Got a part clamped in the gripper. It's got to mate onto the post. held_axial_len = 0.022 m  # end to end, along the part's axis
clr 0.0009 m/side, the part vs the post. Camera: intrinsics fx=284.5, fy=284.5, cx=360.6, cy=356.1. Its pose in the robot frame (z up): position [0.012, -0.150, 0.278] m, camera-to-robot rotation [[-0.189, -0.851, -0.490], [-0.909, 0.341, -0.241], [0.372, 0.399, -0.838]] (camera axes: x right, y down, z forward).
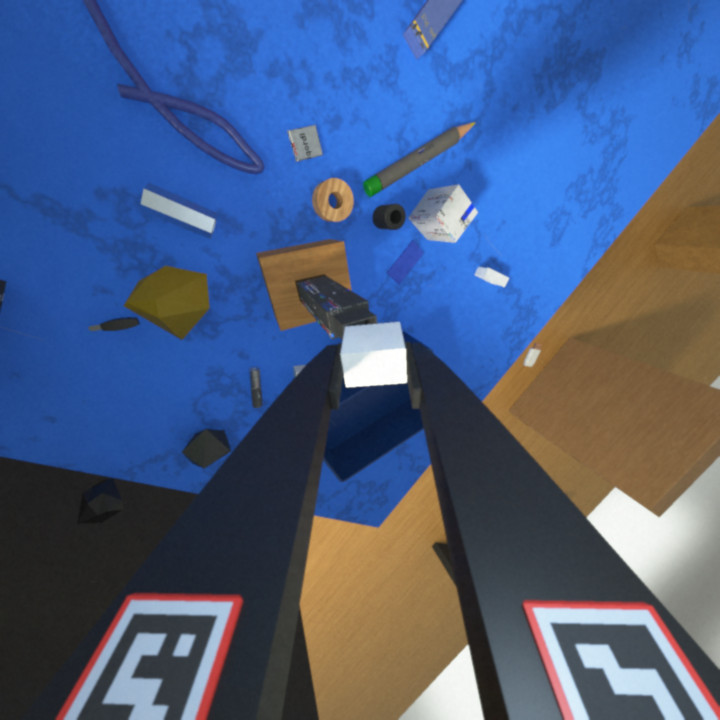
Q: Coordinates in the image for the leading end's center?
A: (373, 339)

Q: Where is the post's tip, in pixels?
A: (361, 329)

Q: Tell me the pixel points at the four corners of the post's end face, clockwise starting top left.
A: (342, 325), (376, 315), (378, 334), (345, 344)

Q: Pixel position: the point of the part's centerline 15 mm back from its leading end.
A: (374, 357)

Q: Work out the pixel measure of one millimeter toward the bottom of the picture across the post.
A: 1.9

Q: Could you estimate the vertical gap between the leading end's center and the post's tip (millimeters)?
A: 23.1

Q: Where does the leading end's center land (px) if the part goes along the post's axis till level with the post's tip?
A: (354, 323)

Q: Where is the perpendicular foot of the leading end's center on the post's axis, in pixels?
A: (380, 346)

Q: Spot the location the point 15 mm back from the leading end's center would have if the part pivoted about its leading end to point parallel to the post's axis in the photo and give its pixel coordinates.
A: (389, 352)

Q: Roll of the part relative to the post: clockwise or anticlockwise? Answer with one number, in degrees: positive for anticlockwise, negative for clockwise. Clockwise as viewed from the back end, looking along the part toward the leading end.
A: -1

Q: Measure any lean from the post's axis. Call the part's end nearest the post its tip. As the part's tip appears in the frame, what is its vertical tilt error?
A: Tip tilted up

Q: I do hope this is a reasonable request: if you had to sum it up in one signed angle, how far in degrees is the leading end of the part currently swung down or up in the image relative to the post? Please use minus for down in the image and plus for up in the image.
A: +6°

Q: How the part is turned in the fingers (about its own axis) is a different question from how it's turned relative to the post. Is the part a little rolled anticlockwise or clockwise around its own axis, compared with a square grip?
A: anticlockwise

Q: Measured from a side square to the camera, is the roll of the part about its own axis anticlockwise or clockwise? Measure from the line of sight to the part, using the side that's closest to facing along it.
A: anticlockwise

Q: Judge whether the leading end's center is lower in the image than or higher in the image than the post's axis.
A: higher

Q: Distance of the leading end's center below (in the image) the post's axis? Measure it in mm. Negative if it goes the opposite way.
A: -3.9

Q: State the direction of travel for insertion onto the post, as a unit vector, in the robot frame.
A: [0.00, 0.00, -1.00]

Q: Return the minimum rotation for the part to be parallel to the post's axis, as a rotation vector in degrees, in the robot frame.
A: [24, 2, 0]

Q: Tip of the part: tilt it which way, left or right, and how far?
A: 23° to the left

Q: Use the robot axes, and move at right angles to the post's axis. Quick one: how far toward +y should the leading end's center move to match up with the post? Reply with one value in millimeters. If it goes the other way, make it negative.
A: -2.5

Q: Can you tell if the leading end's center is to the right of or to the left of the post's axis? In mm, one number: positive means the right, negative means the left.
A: -3.4

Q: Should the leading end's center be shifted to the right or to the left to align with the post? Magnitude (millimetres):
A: 3.4 mm right

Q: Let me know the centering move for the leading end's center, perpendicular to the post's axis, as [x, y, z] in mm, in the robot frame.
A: [-4.5, -2.5, 0.0]

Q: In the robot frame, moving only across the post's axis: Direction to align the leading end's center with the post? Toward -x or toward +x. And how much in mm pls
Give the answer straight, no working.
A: 4.5 mm -x
